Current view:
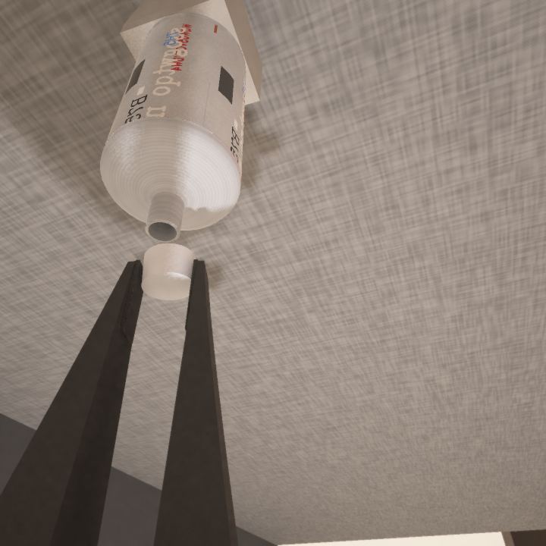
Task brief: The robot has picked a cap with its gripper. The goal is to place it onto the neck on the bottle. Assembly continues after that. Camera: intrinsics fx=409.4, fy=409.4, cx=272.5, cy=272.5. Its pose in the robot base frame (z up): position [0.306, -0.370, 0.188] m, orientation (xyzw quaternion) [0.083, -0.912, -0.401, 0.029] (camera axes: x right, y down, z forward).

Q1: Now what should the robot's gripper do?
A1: Tilt the cap's back end 5.4 deg left, pivoting on its leading end. Shift the cap 4.0 mm left and 1.9 mm closer to the camera. Then slide it straight on.
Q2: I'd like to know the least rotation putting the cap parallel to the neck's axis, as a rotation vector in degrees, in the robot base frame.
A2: [2, 5, 0]
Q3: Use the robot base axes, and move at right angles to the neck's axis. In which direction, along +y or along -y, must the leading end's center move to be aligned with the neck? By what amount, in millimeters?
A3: 2.4 mm -y
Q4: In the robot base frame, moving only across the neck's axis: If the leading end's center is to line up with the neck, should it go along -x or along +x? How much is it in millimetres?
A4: 3.7 mm +x
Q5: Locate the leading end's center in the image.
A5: (170, 258)
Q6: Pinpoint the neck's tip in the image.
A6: (162, 231)
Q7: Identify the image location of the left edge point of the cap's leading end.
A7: (144, 255)
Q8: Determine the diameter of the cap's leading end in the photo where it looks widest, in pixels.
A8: 51
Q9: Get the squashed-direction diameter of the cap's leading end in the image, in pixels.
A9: 30
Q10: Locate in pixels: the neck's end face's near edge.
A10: (164, 220)
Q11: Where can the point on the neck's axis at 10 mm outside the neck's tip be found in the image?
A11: (158, 254)
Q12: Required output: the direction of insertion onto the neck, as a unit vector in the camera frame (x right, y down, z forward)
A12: [-0.02, -0.80, 0.60]
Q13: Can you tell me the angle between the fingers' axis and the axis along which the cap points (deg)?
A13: 5.5
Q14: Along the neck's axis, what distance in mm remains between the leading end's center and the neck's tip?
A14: 9.1 mm
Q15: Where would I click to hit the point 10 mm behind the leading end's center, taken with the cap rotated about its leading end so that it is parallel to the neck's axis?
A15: (166, 282)
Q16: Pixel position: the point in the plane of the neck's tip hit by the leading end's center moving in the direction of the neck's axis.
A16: (173, 237)
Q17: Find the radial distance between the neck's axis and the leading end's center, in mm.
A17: 4.4
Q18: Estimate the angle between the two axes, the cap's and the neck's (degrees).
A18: 5.5
